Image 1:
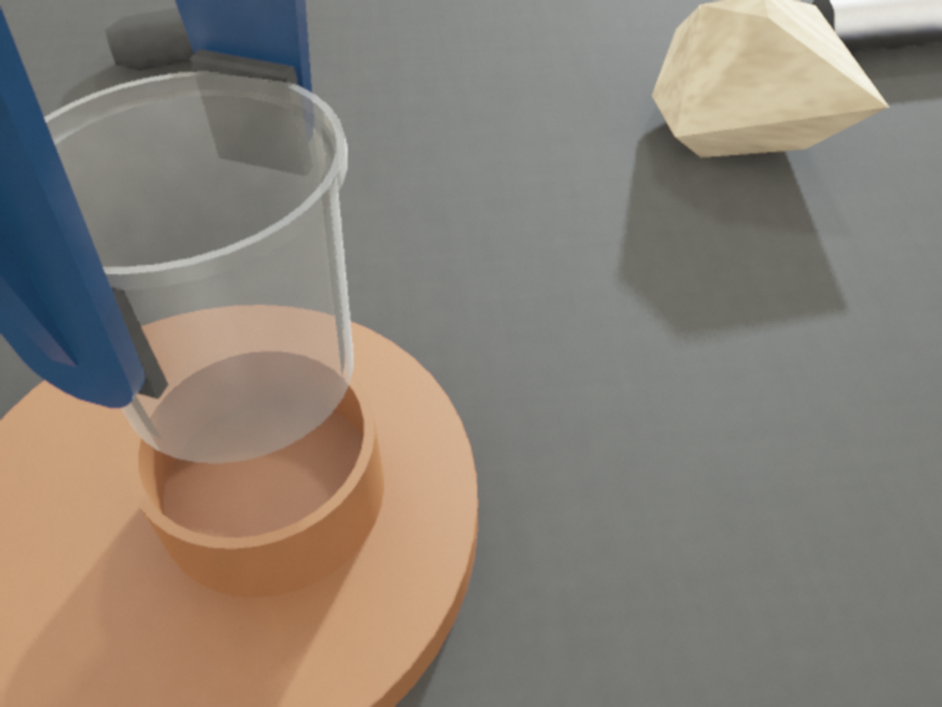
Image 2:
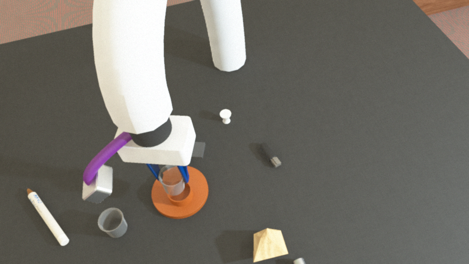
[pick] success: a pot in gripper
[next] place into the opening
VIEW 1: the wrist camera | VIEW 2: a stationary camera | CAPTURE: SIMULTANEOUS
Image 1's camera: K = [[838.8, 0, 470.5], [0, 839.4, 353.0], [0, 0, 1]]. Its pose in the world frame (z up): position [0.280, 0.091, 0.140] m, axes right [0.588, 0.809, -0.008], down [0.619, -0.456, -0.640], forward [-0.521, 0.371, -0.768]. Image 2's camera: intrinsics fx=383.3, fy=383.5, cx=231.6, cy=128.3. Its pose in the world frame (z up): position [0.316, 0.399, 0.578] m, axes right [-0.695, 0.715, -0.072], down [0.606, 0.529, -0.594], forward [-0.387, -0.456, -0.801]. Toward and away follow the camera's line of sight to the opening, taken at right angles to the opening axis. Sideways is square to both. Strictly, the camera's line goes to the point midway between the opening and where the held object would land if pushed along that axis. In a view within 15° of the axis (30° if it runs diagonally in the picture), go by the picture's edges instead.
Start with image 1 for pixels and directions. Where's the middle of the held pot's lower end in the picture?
(240, 371)

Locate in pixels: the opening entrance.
(252, 436)

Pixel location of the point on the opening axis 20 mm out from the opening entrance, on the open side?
(224, 358)

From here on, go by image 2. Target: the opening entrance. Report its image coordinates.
(179, 190)

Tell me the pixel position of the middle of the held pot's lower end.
(174, 186)

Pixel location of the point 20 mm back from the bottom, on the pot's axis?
(172, 180)

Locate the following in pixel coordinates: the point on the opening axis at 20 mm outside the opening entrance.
(176, 184)

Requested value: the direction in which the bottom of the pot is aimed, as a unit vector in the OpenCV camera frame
[0.01, 0.62, 0.78]

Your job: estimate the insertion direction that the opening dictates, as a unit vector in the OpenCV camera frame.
[0.07, 0.59, 0.80]

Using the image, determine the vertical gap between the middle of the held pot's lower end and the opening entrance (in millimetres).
22

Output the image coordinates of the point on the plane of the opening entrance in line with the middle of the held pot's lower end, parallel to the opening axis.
(177, 192)

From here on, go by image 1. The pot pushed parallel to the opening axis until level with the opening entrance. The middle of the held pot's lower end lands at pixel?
(269, 455)

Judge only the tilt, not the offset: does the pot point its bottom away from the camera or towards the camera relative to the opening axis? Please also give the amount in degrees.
4° towards

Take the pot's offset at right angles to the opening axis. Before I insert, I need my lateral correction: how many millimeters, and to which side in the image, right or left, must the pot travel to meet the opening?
2 mm, left

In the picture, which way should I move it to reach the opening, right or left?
left

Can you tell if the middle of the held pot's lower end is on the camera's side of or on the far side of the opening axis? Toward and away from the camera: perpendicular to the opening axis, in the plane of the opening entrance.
camera's side

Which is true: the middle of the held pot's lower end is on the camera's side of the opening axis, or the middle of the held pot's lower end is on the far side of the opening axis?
camera's side
